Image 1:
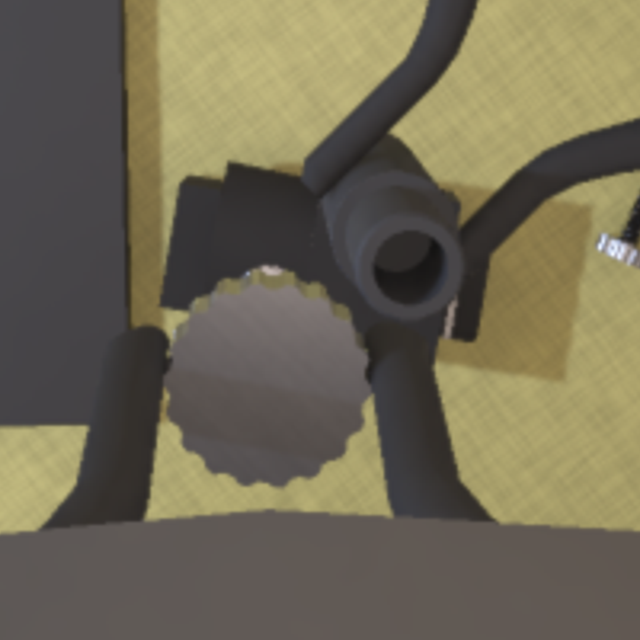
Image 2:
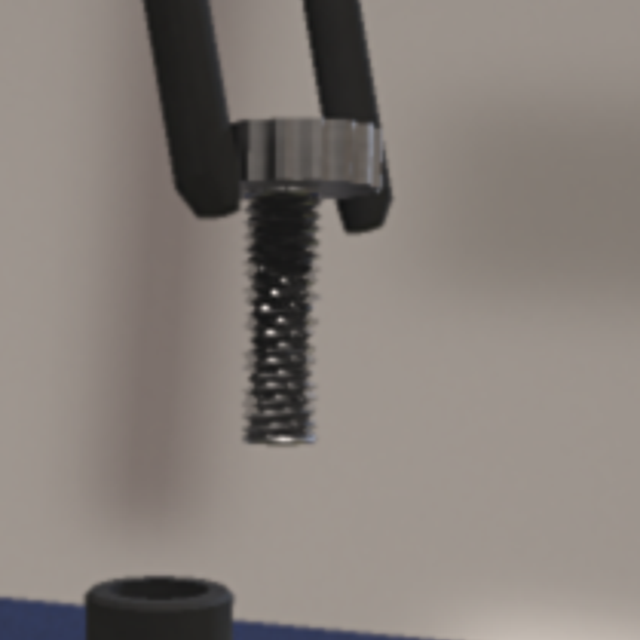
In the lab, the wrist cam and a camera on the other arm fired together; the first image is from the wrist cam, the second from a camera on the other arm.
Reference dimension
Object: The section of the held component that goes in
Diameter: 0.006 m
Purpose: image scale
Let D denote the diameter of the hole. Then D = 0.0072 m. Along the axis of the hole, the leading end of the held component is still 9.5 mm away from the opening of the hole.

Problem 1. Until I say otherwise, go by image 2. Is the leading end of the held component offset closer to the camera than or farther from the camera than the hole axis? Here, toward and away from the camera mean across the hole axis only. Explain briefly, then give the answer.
Image 2: leading end at [278, 442], hole at [159, 589]
Image 1: leading end at [266, 299], hole at [410, 267]
Let g be the gap along the axis, d the offset away from image 2's camera, and s the offset to the right in image 2
s ≈ 8.7 mm
In image 2 it looks 11.3 mm out along the axis: 0.98 g + 0.2 d - 0.01 s = 11.3
In image 1 it looks -12.4 mm across the axis (right is positive): -0.96 d - 0.28 s = -12.4
Solving: g = 9.5 mm, d = 10.4 mm
Answer: farther
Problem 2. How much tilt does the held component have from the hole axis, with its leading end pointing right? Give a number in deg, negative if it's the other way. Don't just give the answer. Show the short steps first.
Leading end at [278, 442]
20 mm back along its center line: [283, 171]
If it were straight, that would be at [283, 171]
The difference has a component of 0.0 px left
At about 13.55 px/mm, that's 0.0 / 13.55 = 0.0 mm
Its tail end leans asin(0.0 / 20) = 0° that way
Answer: 0
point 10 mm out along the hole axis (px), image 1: [423, 296]
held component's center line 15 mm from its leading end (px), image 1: [267, 352]
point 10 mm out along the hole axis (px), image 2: [159, 447]
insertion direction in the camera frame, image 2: [0.00, 0.98, 0.18]
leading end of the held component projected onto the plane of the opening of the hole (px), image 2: [276, 563]
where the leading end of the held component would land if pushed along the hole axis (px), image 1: [266, 272]
